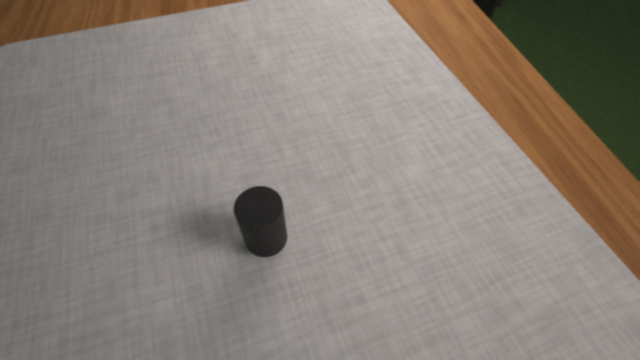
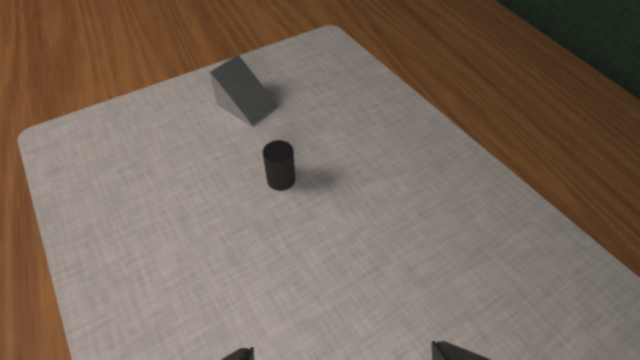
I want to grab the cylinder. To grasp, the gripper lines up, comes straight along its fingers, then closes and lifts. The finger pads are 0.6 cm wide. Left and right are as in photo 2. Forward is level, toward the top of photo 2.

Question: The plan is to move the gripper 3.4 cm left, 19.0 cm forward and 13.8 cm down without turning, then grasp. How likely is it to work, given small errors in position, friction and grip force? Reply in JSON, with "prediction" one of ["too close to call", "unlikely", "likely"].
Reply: {"prediction": "unlikely"}

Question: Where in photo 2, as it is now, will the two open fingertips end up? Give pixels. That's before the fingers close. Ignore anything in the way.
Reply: [254, 184] and [326, 182]

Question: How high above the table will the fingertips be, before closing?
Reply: 1.1 cm

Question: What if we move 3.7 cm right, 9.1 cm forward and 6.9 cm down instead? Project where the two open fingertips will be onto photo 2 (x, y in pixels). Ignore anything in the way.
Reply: [341, 239] and [444, 236]
